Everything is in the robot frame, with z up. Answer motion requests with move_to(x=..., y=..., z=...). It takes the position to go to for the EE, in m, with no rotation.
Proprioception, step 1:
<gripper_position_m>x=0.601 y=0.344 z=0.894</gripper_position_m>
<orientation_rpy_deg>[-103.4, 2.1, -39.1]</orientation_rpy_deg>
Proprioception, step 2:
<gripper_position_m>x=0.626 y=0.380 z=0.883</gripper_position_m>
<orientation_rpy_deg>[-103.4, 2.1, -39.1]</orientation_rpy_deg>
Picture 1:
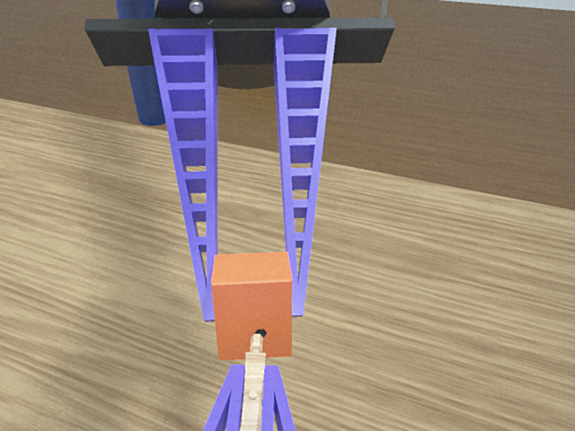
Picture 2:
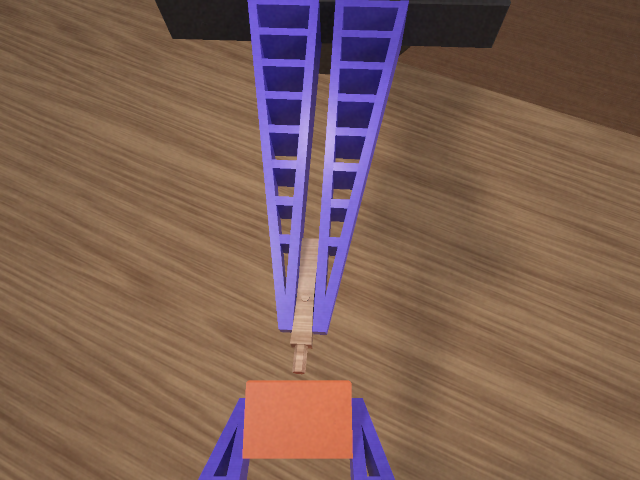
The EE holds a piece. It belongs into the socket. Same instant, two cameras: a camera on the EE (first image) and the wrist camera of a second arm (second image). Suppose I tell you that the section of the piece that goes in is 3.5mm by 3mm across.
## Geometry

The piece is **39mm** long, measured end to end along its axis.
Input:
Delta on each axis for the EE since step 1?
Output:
x=0.025 y=0.036 z=-0.011
